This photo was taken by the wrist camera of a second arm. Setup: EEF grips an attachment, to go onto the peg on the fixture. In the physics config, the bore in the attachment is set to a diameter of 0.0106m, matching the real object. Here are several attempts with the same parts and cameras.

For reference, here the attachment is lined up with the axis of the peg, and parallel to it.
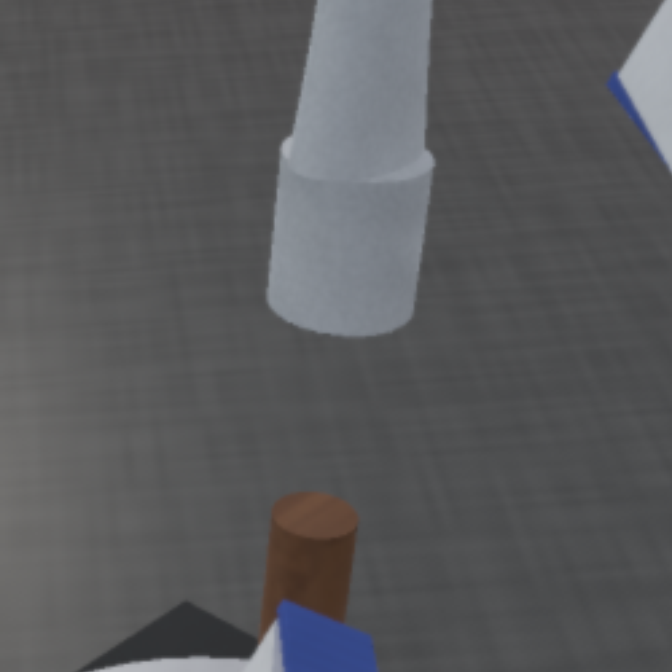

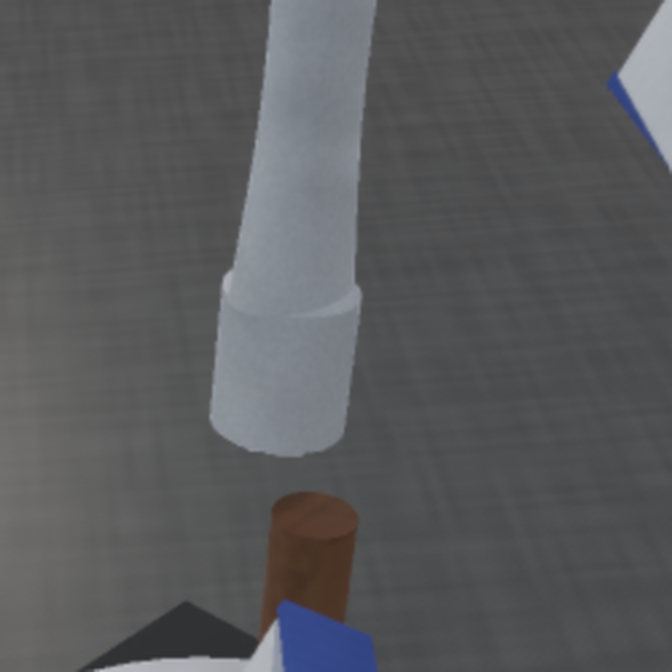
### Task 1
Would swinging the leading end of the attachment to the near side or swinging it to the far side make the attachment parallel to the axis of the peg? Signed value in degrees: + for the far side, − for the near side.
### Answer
1
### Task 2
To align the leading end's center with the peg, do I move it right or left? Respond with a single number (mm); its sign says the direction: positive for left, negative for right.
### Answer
-5
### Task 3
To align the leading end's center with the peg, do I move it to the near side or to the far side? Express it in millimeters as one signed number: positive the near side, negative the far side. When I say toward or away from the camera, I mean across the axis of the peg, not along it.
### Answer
7
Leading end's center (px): x=276, y=423
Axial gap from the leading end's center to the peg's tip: 7 mm

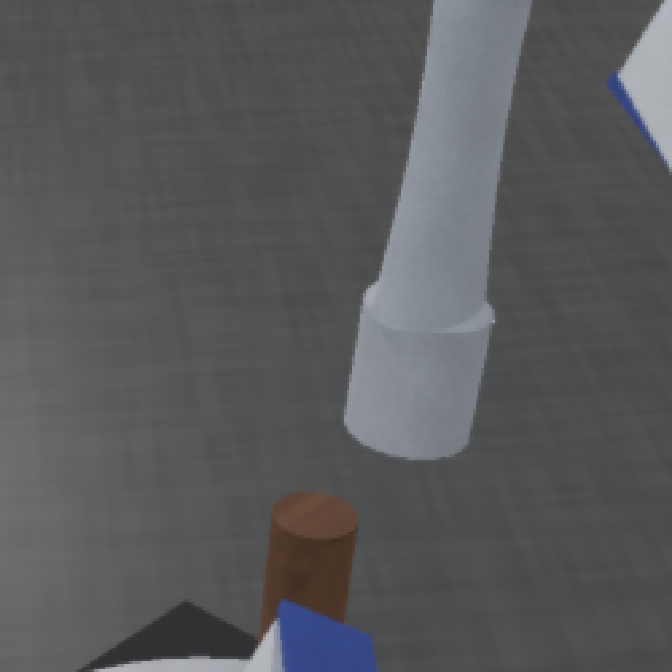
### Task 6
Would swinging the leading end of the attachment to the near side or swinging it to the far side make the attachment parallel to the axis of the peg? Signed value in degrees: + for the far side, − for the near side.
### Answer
1
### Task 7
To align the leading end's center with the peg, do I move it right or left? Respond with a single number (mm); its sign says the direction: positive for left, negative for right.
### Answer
9
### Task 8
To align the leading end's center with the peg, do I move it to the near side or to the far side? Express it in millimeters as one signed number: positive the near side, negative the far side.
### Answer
22
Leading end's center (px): x=406, y=429
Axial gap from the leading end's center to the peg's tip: 0 mm

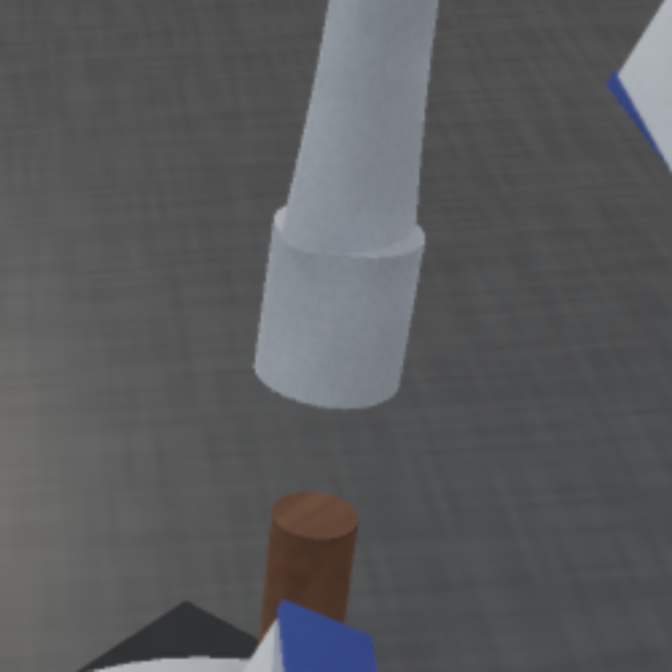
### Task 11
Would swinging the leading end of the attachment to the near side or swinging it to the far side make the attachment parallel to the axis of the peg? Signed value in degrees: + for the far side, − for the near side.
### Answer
2
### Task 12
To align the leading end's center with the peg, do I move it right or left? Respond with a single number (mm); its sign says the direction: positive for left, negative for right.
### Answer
-1
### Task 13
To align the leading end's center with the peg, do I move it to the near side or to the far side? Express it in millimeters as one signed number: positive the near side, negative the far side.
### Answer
-3
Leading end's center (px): x=326, y=376
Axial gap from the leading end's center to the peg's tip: 19 mm

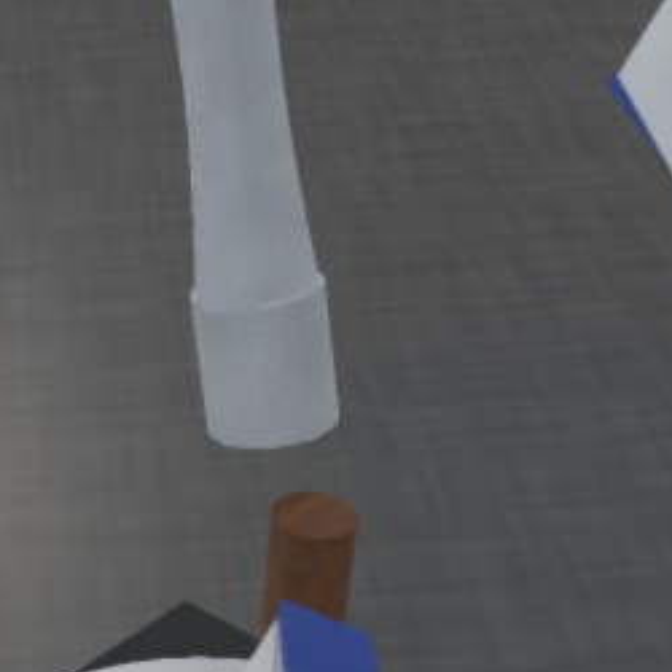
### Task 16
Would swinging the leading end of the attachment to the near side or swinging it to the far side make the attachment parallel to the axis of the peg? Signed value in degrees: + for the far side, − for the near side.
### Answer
6
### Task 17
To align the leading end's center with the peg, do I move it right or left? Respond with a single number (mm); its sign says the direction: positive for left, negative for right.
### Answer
-6
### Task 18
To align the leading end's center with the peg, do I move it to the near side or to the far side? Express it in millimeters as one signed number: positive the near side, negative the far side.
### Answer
11
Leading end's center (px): x=273, y=424
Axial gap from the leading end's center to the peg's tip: 5 mm

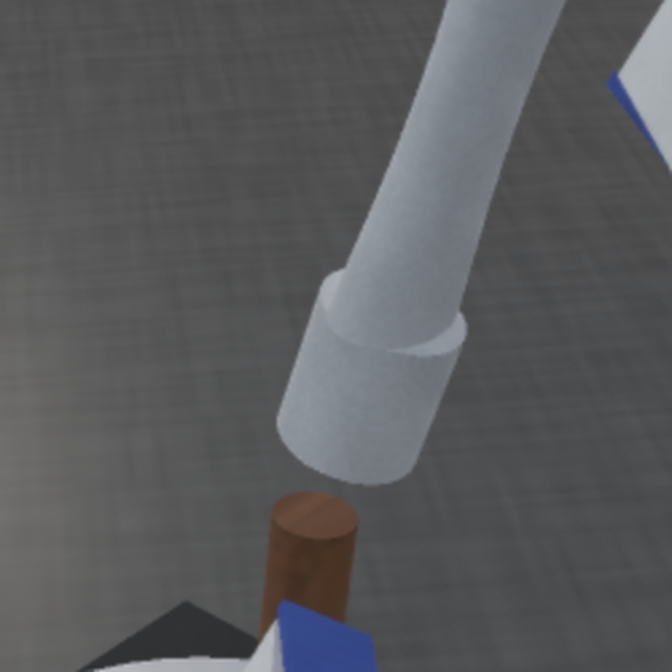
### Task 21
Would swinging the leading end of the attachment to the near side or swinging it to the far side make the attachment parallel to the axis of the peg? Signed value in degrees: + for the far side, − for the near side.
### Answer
-6
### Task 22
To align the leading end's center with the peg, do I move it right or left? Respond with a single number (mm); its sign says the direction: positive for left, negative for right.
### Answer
2
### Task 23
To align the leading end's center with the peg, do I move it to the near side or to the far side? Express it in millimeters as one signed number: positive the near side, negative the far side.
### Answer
-5
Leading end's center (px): x=345, y=439
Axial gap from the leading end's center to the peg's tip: 13 mm

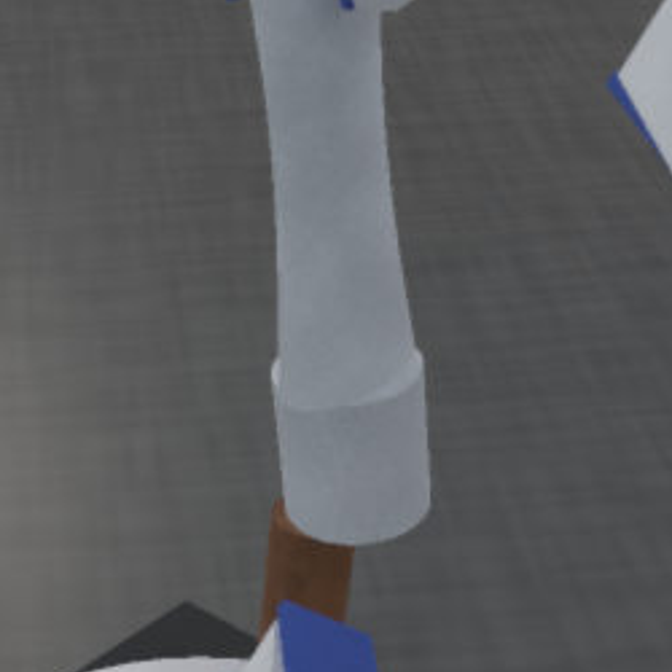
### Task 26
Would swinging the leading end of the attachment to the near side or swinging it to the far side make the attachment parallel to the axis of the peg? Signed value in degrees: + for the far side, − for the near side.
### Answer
-4
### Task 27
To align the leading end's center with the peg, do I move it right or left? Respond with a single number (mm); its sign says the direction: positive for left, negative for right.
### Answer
4
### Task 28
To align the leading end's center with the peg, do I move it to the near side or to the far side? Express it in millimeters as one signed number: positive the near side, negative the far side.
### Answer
-8
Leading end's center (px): x=357, y=504
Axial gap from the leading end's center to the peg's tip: 7 mm

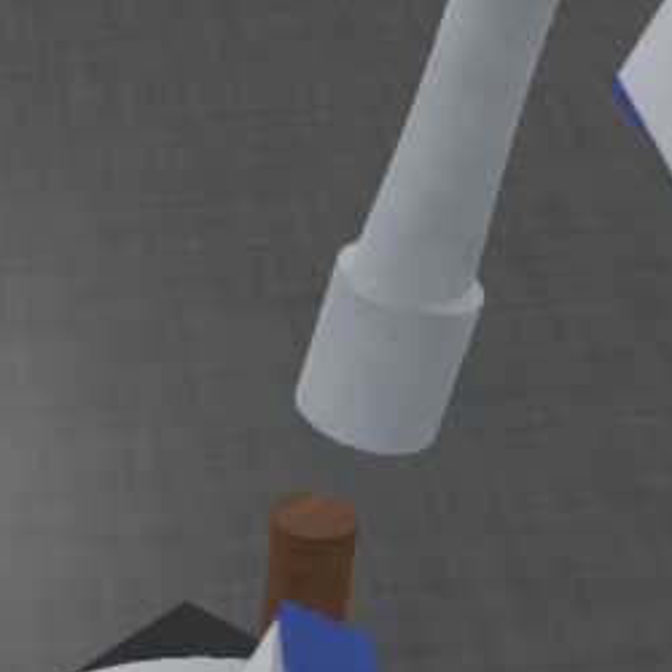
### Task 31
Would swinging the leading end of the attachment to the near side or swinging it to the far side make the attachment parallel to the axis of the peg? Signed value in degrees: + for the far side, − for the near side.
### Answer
0
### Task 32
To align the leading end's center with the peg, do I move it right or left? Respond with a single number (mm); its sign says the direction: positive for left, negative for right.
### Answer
4
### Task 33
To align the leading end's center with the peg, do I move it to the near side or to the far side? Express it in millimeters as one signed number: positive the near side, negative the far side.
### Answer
-3
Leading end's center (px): x=364, y=416
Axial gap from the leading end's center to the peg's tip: 15 mm
